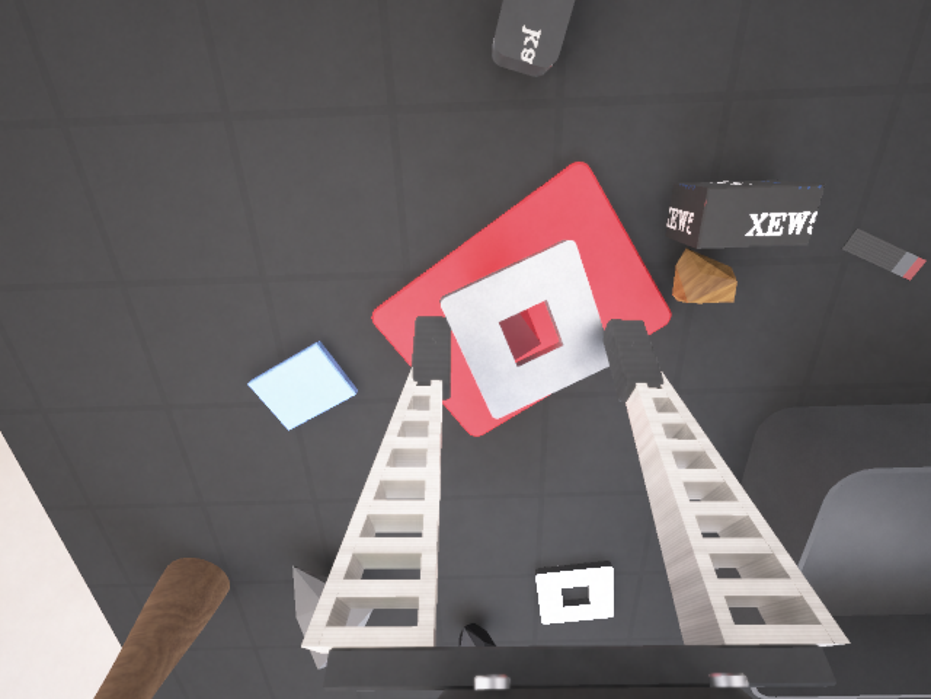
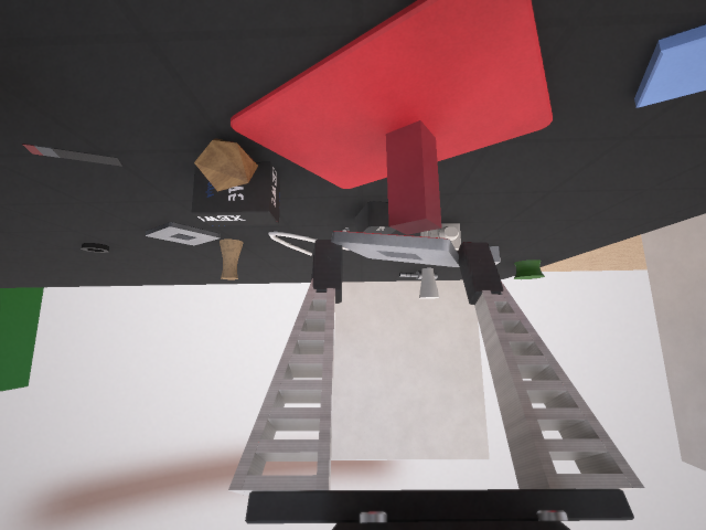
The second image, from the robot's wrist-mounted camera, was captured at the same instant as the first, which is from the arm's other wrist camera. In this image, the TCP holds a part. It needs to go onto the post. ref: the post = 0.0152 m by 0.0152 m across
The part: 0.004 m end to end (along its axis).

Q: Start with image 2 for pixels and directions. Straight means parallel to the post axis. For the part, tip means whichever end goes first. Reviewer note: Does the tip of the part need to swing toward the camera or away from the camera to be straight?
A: The tip needs to swing 4° away from the camera.

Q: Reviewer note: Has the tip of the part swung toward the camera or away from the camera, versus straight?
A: The tip has swung 4° toward the camera.

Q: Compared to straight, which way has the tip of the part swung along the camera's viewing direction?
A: Toward the camera

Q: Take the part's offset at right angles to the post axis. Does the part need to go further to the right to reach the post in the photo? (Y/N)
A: Y

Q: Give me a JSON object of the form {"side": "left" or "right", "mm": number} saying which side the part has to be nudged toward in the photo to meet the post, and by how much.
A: {"side": "right", "mm": 5.9}

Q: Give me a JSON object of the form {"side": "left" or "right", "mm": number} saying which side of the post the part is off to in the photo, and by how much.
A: {"side": "left", "mm": 5.9}

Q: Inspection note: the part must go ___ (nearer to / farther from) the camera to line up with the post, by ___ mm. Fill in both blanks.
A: Nearer to, 4.4 mm

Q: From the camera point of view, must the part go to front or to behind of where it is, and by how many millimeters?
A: To front, 4.4 mm

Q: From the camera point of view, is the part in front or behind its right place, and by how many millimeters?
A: Behind, 4.4 mm

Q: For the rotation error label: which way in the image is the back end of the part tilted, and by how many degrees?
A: Left, 10°
